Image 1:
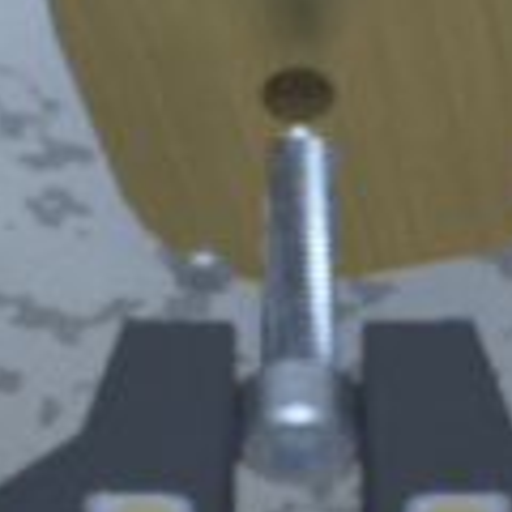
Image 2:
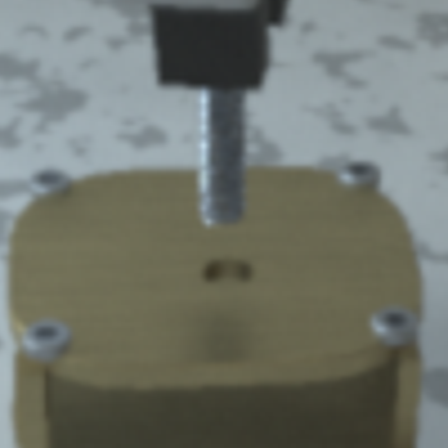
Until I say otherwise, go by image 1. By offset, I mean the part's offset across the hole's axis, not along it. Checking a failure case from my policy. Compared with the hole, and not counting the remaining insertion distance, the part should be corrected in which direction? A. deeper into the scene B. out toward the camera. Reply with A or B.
A
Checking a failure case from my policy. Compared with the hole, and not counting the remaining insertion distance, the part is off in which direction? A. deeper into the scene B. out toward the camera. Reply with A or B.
B
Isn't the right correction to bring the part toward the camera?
No
